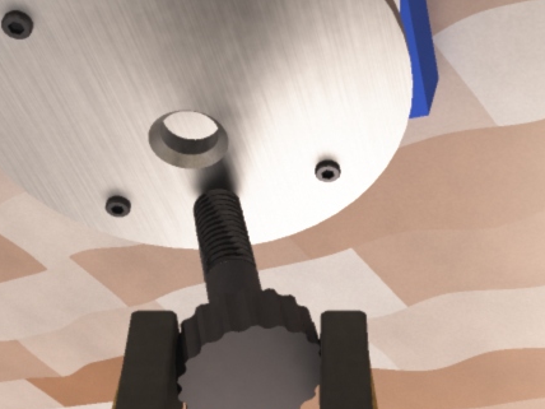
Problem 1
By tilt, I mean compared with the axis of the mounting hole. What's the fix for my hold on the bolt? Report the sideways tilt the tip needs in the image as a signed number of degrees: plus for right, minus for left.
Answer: 10°
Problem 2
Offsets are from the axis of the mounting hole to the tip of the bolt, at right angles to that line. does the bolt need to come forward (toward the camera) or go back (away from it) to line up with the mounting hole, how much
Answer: forward, 12.9 mm
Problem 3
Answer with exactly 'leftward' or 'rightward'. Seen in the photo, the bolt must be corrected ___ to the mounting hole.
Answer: leftward
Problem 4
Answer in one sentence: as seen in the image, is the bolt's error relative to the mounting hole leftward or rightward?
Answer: Its error is rightward.
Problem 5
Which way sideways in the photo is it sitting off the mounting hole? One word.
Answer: right
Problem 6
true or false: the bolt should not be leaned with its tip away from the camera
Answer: true
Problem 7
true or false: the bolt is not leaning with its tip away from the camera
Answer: false
